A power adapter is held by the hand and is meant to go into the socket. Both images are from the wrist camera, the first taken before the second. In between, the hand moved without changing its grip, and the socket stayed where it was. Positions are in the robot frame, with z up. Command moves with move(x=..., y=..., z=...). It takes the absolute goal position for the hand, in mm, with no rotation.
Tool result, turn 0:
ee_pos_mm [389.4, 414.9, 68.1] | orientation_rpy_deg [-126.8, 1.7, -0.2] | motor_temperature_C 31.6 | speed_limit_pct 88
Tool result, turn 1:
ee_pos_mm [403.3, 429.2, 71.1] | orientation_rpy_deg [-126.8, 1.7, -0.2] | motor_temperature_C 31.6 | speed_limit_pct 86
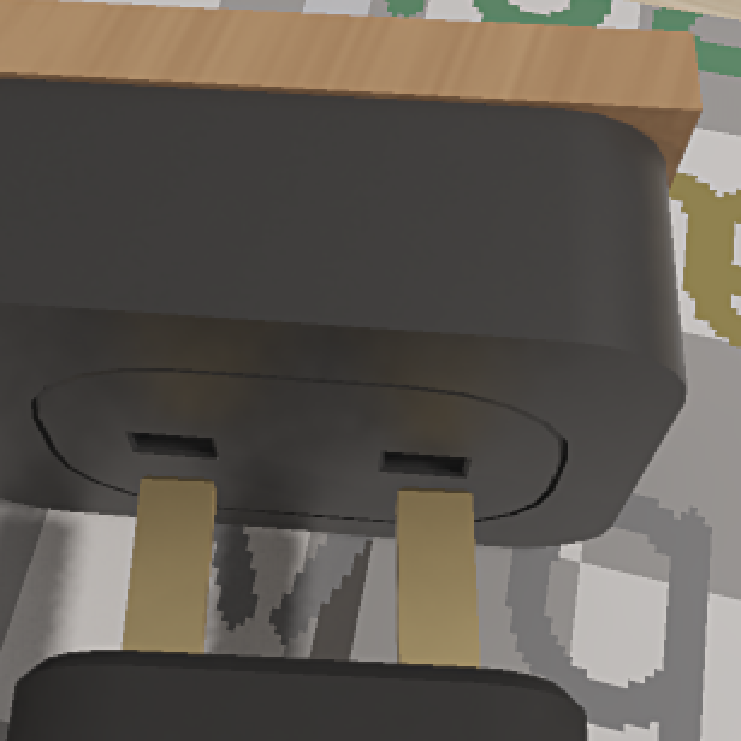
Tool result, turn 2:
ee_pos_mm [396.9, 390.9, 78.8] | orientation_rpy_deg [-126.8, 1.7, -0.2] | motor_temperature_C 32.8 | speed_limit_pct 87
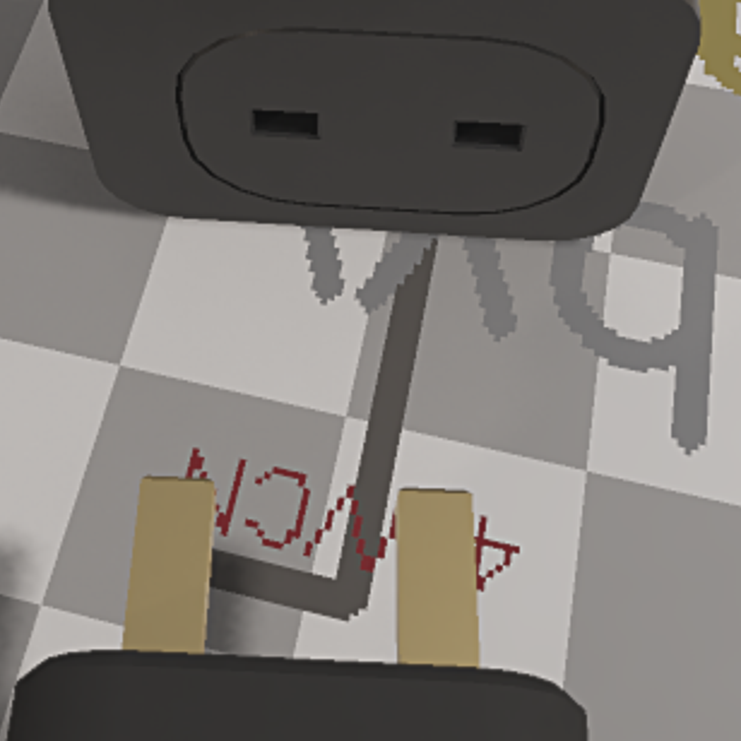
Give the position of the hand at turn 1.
[403.3, 429.2, 71.1]
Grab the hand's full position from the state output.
[396.9, 390.9, 78.8]
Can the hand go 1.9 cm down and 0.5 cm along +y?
move(x=396.9, y=395.9, z=59.8)
